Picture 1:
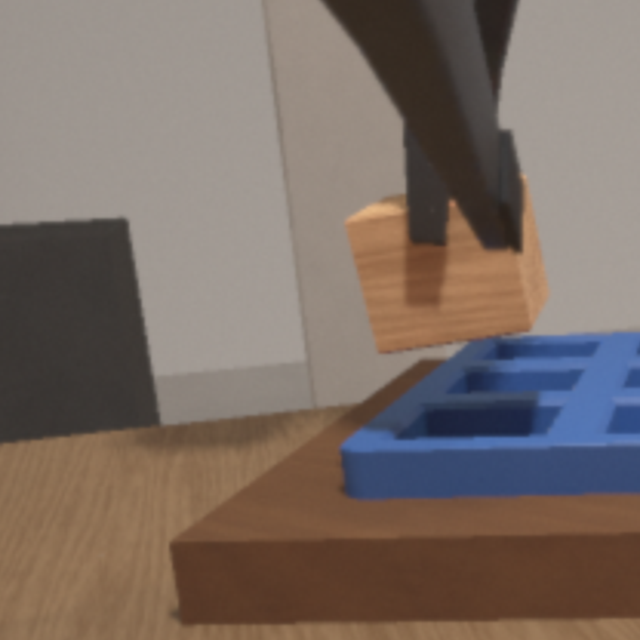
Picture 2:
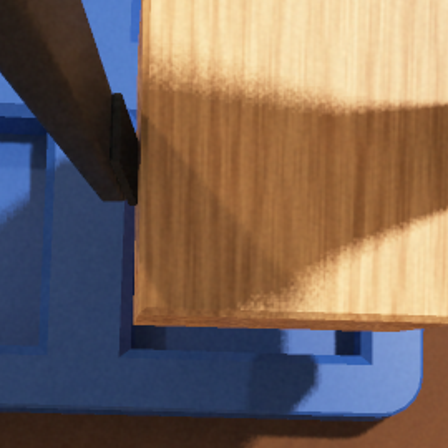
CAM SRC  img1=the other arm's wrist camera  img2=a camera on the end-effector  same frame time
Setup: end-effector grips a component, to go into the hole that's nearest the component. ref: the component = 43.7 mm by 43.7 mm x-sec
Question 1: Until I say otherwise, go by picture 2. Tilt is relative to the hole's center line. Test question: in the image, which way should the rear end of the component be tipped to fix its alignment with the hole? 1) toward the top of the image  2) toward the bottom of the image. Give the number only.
1
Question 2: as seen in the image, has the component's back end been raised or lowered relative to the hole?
it's been lowered.
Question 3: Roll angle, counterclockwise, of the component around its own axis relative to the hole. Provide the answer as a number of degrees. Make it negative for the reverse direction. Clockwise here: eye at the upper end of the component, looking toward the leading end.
1
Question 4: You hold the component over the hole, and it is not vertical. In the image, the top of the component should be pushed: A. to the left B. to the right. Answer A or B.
A
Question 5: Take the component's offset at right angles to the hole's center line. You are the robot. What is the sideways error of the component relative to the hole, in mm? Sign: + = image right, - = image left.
+2.0 mm
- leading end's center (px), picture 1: (469, 325)
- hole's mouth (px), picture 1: (479, 418)
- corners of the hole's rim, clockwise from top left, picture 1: (386, 438), (424, 404), (561, 400), (541, 434)
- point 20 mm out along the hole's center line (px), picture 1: (473, 352)
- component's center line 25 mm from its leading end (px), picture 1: (450, 240)
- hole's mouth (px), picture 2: (249, 237)
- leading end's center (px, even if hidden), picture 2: (268, 197)
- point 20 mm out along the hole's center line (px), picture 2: (254, 209)
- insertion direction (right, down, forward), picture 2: [-0.09, 0.08, 0.99]
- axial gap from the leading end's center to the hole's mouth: 28.6 mm
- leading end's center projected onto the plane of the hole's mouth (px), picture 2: (260, 238)
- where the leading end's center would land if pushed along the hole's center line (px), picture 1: (477, 419)
